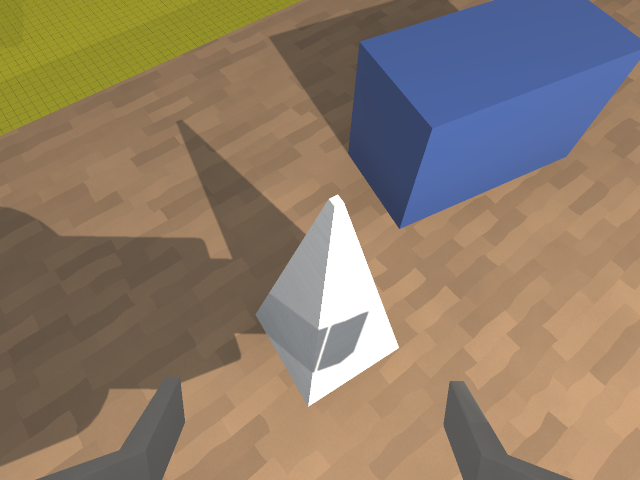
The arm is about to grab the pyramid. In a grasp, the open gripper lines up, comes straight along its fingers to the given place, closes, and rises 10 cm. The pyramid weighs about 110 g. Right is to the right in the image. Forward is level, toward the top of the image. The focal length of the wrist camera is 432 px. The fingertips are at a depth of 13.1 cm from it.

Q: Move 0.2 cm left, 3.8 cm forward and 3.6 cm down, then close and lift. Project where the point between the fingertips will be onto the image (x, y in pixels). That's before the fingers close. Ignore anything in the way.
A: (311, 322)

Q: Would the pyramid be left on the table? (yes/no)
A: yes

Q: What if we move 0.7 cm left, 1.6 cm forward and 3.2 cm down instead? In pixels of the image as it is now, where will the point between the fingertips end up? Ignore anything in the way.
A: (296, 373)

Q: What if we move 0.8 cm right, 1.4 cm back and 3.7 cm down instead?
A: (335, 462)
